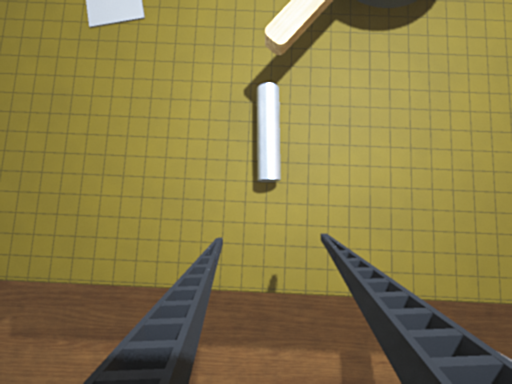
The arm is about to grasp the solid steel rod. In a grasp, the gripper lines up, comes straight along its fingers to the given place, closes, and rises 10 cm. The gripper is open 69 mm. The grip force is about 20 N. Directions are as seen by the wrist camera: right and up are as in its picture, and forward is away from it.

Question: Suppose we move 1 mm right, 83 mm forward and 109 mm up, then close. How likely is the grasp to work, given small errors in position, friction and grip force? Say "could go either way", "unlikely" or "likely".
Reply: likely

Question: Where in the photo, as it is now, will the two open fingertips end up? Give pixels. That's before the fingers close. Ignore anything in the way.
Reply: [235, 123] and [299, 120]

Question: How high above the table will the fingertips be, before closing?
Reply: 9 mm

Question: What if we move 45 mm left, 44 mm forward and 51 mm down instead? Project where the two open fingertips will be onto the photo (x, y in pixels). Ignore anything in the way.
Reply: [180, 286] and [256, 283]

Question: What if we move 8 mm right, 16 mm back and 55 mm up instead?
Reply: [232, 159] and [341, 154]

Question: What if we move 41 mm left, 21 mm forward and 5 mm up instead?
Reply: [175, 228] and [261, 225]

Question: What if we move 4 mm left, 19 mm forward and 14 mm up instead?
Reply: [221, 217] and [308, 214]

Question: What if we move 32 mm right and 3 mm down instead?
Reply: [268, 245] and [365, 241]

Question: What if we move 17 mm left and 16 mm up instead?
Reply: [198, 218] and [296, 214]

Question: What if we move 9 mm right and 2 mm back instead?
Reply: [234, 241] and [333, 237]
